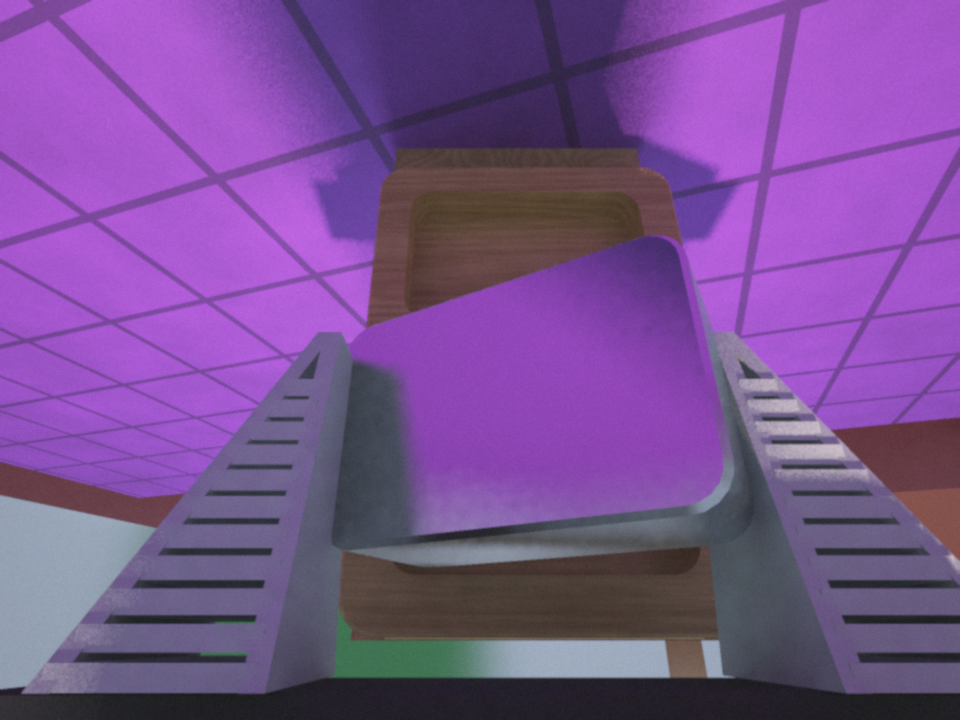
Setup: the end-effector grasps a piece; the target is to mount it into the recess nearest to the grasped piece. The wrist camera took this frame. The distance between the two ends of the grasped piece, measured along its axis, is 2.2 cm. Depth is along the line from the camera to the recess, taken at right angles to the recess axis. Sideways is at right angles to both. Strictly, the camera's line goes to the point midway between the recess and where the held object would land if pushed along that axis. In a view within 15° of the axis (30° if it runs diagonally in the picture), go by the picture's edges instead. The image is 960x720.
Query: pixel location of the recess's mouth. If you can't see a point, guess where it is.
x=539, y=470

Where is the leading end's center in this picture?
x=549, y=441

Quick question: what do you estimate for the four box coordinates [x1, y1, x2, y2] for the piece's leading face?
[408, 306, 755, 564]

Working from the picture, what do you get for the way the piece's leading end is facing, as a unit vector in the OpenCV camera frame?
[0.50, 0.41, 0.76]

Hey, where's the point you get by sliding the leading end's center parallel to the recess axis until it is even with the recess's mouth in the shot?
x=538, y=469

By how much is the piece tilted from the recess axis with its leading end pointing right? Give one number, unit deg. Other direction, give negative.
+28

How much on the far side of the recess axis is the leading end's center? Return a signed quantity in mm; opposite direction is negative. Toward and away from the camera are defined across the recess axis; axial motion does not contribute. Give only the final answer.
+0.2
